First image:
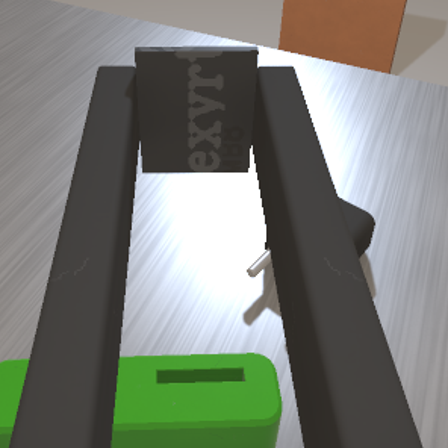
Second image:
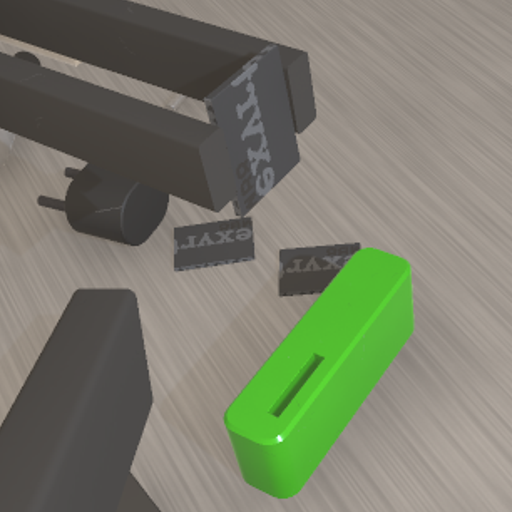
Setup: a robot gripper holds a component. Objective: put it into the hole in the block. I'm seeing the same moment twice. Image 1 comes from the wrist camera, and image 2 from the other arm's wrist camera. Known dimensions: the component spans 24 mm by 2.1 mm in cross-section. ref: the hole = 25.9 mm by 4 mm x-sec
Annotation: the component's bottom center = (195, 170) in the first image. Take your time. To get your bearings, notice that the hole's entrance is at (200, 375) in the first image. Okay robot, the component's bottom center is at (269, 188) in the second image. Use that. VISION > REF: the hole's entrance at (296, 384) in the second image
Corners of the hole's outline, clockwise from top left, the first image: (156, 370), (243, 367), (245, 380), (156, 383)
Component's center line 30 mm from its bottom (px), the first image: (196, 57)
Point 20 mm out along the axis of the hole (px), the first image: (201, 333)
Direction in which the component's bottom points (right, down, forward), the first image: [0.01, 0.82, 0.58]
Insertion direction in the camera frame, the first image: [0.00, 0.84, 0.54]
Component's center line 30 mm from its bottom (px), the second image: (243, 78)
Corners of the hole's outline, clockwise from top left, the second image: (313, 352), (324, 357), (278, 417), (267, 412)
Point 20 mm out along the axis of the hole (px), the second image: (287, 341)
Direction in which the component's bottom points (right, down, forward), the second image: [0.10, 0.68, 0.73]
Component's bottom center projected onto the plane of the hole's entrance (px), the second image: (308, 381)
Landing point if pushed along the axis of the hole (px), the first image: (191, 367)

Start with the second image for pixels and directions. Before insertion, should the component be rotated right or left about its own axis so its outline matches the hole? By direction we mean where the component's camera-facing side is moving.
Right

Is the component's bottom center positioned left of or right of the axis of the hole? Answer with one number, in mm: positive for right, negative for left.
4

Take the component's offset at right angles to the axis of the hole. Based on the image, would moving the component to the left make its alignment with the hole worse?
No

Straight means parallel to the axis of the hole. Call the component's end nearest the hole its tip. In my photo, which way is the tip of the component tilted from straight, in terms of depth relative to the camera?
Toward the camera

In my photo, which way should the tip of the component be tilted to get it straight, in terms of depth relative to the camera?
Away from the camera
